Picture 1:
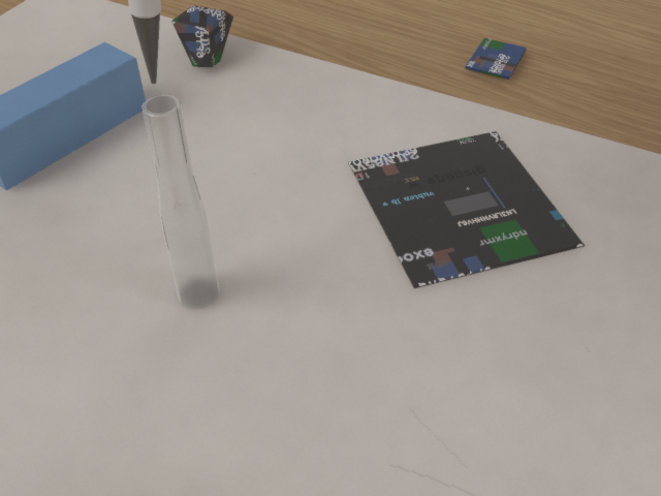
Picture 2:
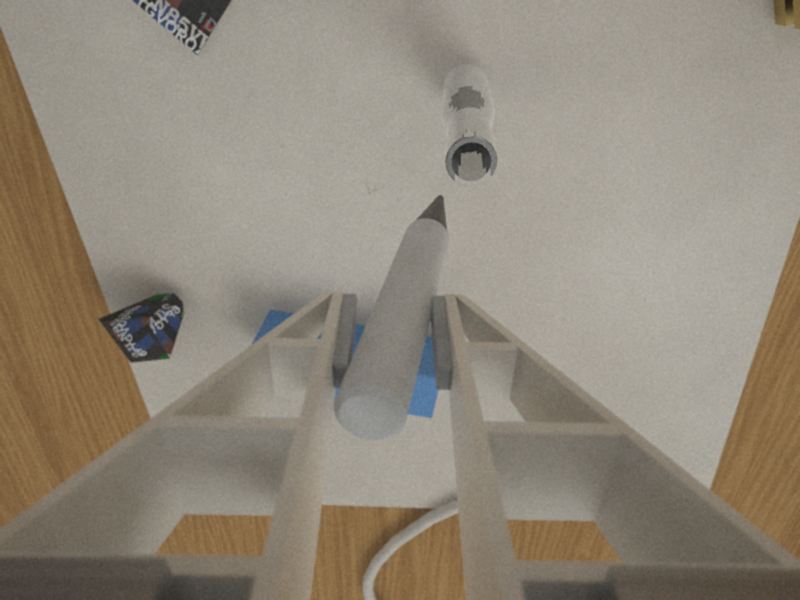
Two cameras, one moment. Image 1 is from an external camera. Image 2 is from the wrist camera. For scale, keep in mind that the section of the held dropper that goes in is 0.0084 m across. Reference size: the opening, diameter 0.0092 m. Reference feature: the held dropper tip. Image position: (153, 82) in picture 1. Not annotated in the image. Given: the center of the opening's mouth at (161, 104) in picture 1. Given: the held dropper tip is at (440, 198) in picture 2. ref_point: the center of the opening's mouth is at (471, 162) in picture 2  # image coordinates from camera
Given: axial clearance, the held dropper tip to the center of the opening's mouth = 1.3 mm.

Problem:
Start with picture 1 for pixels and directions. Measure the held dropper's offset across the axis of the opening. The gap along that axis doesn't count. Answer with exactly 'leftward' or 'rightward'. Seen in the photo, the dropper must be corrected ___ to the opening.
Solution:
rightward
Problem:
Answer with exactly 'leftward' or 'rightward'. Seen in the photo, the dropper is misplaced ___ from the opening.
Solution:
leftward
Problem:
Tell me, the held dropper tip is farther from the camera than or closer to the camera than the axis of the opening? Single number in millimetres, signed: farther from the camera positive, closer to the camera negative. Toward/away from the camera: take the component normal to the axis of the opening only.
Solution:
11
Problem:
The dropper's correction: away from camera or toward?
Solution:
Toward the camera.
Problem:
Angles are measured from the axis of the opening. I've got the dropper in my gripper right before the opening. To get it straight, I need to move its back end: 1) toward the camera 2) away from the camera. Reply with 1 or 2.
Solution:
1
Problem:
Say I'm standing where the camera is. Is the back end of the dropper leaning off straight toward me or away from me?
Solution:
Away
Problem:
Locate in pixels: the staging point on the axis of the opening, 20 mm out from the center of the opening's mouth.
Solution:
(149, 46)
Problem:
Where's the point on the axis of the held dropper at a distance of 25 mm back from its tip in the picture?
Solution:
(145, 7)
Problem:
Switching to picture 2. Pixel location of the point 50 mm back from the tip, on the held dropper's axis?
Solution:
(405, 305)
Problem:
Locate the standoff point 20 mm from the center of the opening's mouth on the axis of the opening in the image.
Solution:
(473, 192)
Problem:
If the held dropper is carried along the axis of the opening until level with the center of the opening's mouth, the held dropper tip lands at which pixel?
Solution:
(440, 196)
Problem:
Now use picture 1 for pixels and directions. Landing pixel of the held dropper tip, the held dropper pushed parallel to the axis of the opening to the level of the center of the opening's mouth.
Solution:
(154, 86)
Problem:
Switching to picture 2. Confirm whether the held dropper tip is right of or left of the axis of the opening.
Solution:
left
